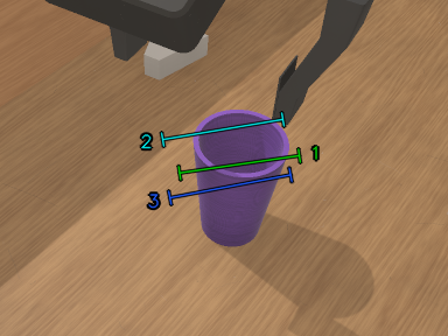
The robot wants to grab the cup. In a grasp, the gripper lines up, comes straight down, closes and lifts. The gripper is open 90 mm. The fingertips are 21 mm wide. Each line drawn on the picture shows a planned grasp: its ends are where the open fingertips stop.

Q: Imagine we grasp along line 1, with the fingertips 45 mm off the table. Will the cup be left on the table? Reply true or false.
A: false
